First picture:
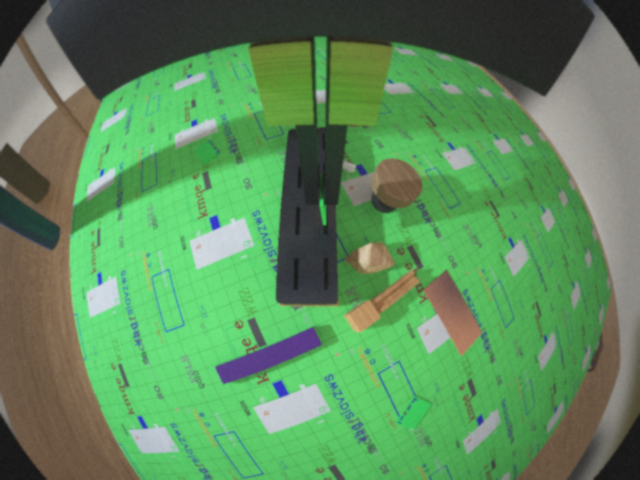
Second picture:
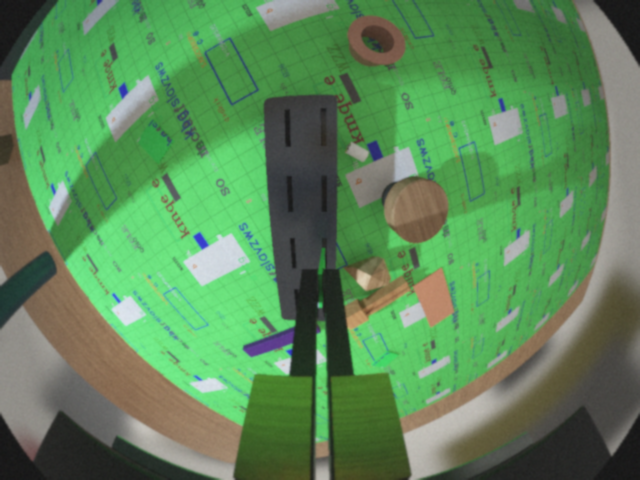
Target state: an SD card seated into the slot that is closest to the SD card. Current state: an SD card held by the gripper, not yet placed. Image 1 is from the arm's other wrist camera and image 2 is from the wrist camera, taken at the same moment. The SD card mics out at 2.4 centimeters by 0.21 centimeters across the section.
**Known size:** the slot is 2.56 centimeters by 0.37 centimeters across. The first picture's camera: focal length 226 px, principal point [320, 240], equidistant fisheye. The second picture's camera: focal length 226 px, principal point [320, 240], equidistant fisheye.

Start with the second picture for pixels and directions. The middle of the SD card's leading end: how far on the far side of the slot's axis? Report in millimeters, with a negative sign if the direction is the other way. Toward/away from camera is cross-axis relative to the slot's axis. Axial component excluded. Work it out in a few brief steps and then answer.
The second picture: leading end at [323, 263], slot at [324, 253]
The first picture: leading end at [324, 210], slot at [325, 220]
Let g be the gap along the axis, d the offset away from the second picture's camera, and s the offset to the right in the second picture
s ≈ -0.4 mm
In the second picture it looks 6.7 mm out along the axis: 0.45 g + 0.89 d = 6.7
In the first picture it looks 7.3 mm out along the axis: 0.41 g - 0.91 d - 0.06 s = 7.3
Solving: g = 16.2 mm, d = -0.7 mm
Answer: -0.7
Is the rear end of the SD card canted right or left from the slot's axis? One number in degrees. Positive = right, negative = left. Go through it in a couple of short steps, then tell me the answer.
Leading end at [323, 263]
30 mm back along its center line: [320, 289]
If it were straight, that would be at [322, 289]
The difference has a component of 2.2 px left
At about 1.76 px/mm, that's 2.2 / 1.76 = 1.2 mm
Its rear end leans asin(1.2 / 30) = 2° that way, so its leading end points right
Answer: -2
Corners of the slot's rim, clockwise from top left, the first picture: [323, 206], [327, 206], [328, 234], [323, 234]
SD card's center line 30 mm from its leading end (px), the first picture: [321, 190]
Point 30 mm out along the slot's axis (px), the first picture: [324, 202]
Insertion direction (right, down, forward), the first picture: [0.04, 0.33, 0.94]
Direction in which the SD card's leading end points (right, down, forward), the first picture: [0.09, 0.33, 0.94]
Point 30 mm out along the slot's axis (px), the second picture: [323, 275]
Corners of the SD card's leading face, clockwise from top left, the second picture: [322, 247], [325, 247], [325, 278], [322, 278]
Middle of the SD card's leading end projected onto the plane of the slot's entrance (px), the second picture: [323, 253]
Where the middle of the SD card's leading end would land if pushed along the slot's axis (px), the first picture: [325, 219]
